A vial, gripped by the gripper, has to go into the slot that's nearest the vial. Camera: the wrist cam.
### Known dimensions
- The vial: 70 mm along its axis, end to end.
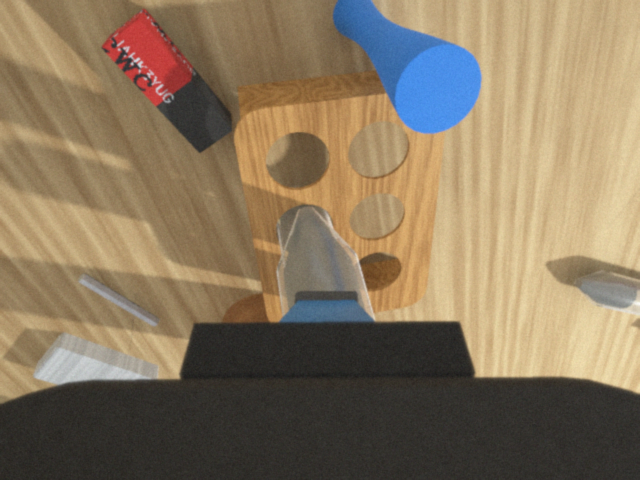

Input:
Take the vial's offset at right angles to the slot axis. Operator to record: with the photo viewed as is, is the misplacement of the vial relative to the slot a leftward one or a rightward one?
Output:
Leftward
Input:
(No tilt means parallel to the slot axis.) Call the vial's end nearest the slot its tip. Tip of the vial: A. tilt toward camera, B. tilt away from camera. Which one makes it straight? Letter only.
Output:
B
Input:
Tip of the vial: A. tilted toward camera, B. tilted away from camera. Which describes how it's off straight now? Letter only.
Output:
A
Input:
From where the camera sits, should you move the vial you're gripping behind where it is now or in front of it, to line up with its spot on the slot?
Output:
Behind
